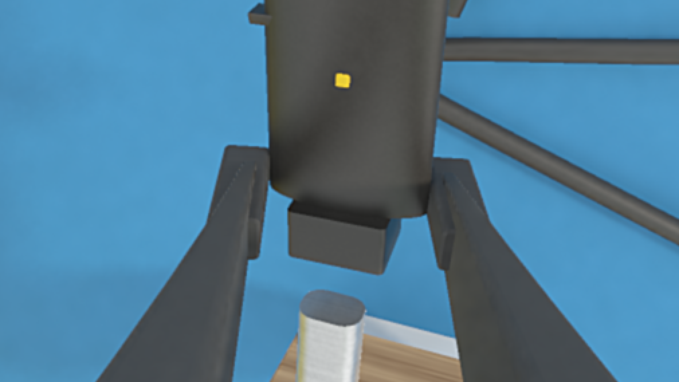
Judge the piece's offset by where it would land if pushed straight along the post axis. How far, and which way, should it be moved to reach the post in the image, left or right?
1.6 mm left

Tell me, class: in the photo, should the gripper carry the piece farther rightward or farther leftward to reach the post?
It should carry it farther leftward.

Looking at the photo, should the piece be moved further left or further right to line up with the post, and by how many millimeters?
Further left, 1.6 mm

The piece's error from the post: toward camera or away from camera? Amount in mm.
Away from camera, 5.5 mm.

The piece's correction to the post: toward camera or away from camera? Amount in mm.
Toward camera, 5.5 mm.

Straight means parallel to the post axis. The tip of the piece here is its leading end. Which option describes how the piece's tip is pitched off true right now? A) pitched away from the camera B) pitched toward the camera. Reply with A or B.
A

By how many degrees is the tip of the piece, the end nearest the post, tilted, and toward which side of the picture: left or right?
2° to the right

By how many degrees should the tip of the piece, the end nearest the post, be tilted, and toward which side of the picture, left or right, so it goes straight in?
2° to the left

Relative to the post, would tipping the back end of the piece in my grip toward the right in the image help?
Yes

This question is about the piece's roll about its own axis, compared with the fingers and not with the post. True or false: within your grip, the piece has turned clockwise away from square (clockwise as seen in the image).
True

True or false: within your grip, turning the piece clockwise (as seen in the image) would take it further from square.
True
